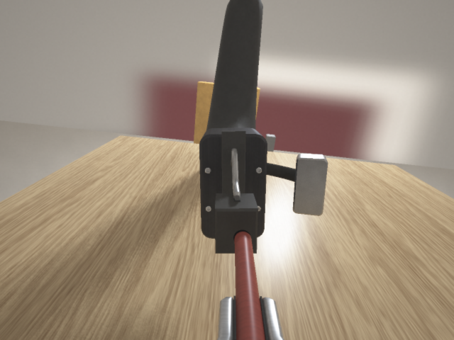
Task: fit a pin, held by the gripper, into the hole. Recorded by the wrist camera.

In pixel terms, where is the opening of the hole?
(242, 237)

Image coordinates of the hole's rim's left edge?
(233, 239)

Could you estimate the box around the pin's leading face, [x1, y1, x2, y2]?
[234, 231, 251, 246]

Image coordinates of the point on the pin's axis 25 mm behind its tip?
(244, 266)

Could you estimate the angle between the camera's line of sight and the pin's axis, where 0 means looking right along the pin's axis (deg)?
28

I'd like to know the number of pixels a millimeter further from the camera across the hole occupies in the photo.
1.6

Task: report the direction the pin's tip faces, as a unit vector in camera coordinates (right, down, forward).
[0.02, -0.24, 0.97]

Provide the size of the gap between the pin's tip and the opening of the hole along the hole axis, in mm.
9.8

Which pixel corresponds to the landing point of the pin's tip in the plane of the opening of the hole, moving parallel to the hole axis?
(241, 231)

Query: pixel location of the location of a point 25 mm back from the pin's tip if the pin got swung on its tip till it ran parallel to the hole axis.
(246, 266)

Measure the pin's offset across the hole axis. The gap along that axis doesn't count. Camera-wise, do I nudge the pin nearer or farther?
farther

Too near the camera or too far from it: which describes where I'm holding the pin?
Too near the camera.

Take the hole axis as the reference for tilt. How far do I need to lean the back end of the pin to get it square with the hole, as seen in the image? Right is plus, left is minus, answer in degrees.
2°
